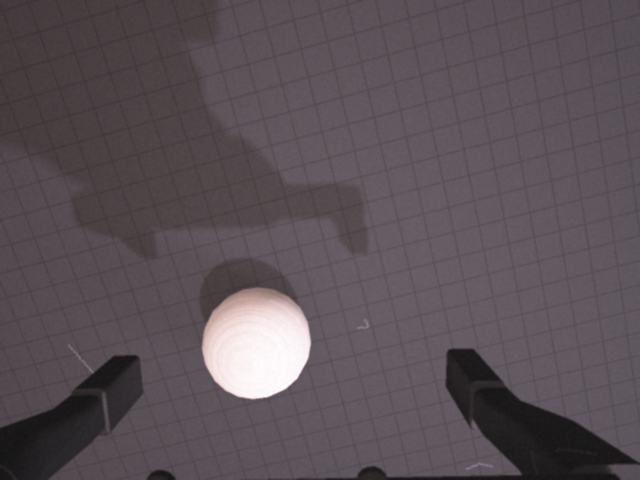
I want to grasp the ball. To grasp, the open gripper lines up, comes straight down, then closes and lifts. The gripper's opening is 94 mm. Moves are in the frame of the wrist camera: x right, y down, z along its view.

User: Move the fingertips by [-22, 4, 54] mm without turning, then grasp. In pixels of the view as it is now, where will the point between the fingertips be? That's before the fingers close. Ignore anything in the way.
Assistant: [253, 338]

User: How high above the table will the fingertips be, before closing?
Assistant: 25 mm

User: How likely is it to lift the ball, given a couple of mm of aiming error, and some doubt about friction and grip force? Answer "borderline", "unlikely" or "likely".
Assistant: likely

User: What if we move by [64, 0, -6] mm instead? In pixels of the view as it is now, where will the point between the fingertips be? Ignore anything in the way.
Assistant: [510, 378]
